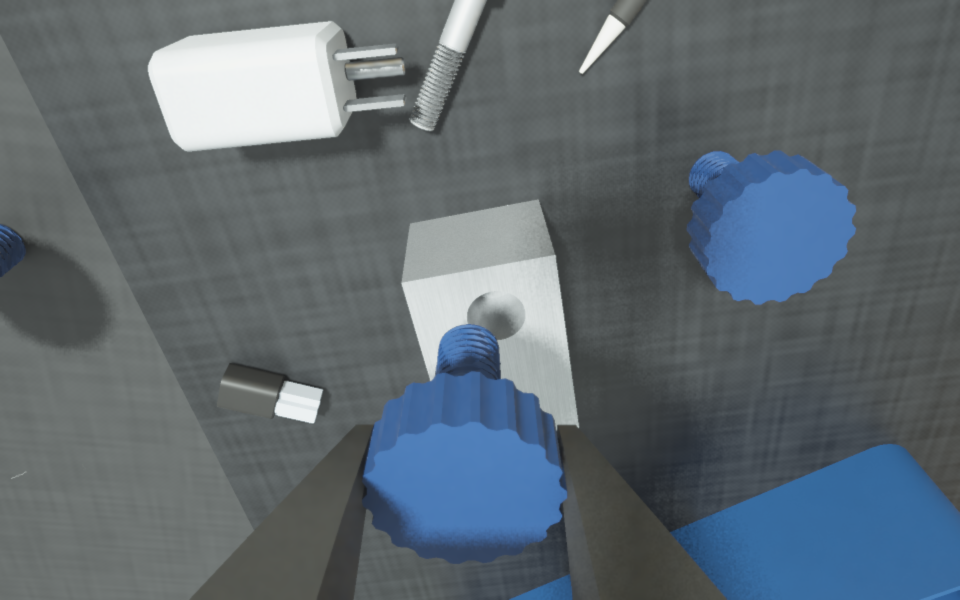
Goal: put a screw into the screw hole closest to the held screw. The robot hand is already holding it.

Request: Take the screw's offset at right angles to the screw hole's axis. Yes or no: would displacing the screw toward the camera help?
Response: No
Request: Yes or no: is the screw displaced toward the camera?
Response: Yes
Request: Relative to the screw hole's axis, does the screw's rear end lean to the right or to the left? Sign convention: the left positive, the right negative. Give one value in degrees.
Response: 2
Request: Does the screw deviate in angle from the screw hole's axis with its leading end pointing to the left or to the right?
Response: right
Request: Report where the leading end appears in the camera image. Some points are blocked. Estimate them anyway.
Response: [468, 348]
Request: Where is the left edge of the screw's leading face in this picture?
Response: [440, 349]
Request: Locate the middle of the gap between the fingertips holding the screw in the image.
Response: [466, 430]
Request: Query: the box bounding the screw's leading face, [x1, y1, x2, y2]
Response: [440, 324, 497, 371]
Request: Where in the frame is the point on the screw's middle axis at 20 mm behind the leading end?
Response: [467, 400]
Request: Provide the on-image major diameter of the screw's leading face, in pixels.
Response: 57 px
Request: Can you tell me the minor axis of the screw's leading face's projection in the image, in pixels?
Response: 46 px
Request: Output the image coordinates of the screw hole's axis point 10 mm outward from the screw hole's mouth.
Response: [498, 336]
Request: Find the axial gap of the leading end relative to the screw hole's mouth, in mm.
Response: 22.1 mm
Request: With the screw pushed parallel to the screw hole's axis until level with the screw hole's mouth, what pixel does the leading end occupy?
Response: [467, 302]
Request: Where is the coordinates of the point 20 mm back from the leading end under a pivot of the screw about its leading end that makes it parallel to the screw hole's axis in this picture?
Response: [470, 401]
